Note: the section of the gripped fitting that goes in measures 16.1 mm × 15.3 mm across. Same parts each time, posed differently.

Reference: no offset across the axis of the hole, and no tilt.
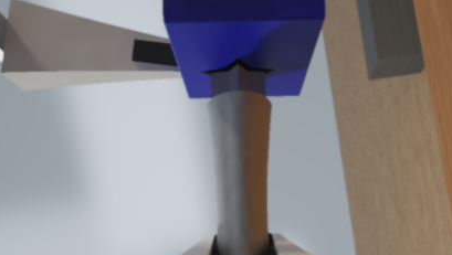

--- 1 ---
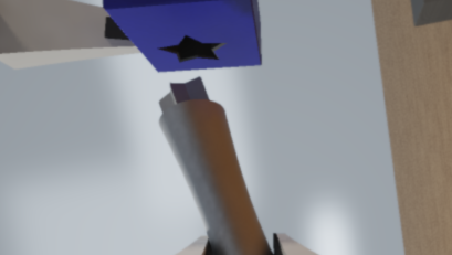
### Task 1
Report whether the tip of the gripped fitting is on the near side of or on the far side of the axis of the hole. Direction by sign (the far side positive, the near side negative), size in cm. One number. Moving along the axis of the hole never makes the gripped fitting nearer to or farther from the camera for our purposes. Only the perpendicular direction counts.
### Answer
-0.41
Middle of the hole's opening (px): (193, 50)

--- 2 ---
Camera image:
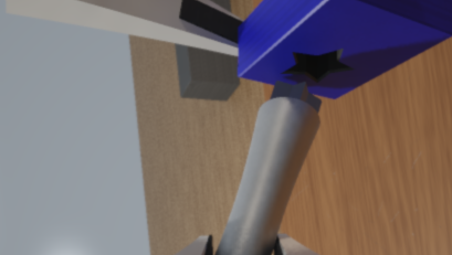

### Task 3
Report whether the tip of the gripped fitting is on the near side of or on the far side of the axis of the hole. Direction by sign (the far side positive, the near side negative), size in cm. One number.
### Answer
1.15
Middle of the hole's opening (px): (317, 66)

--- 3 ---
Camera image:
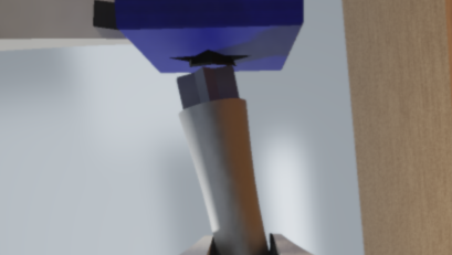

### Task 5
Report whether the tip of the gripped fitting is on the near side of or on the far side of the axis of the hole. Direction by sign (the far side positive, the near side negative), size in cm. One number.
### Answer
0.35
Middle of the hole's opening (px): (211, 59)

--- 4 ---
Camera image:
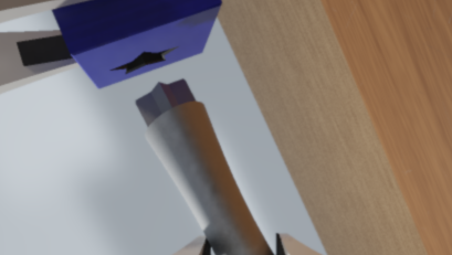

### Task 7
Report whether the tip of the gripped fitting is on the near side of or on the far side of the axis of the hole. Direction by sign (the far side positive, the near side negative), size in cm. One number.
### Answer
-0.68
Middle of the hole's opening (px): (144, 60)

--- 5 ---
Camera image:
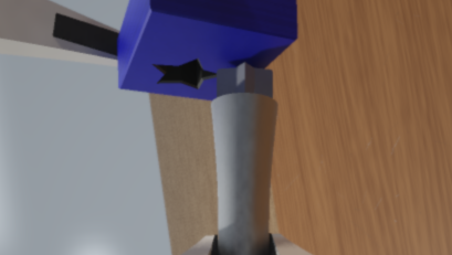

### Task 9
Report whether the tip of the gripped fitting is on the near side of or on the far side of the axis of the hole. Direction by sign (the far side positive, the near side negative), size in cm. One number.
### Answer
-0.53
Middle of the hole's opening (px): (186, 74)

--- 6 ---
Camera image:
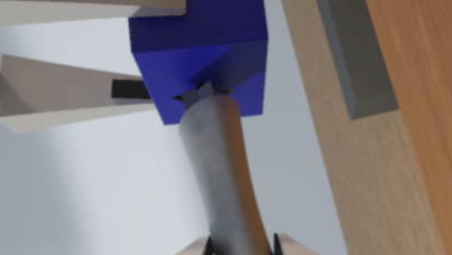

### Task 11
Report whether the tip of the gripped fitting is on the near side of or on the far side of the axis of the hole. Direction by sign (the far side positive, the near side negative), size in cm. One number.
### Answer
-0.46
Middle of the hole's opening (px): (204, 99)
